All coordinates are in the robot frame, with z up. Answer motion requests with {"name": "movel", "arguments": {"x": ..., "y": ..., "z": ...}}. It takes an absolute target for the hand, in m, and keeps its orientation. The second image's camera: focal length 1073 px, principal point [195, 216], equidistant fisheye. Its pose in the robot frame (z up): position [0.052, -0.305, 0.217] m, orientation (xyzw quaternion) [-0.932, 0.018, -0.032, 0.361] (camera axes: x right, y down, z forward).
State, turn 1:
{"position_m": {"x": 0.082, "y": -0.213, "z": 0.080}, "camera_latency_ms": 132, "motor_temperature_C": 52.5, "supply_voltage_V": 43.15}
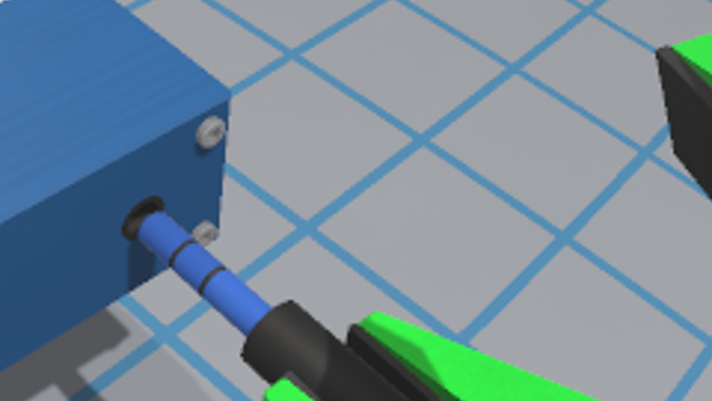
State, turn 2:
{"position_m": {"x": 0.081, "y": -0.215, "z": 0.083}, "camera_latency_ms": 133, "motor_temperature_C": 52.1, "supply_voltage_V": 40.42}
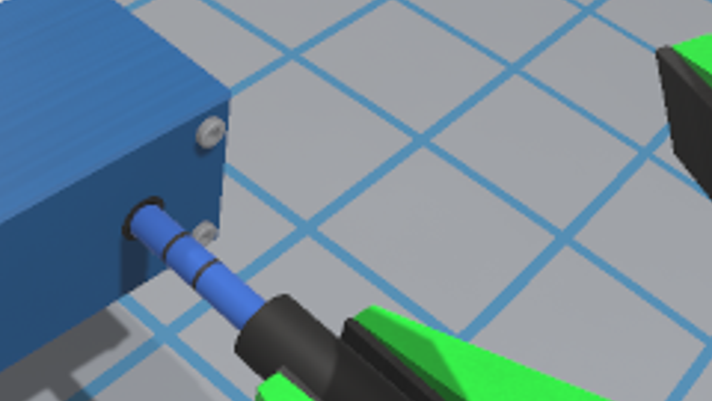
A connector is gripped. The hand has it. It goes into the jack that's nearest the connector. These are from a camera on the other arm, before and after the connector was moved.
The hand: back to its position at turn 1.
{"name": "movel", "arguments": {"x": 0.082, "y": -0.213, "z": 0.080}}
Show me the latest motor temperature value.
52.1 C
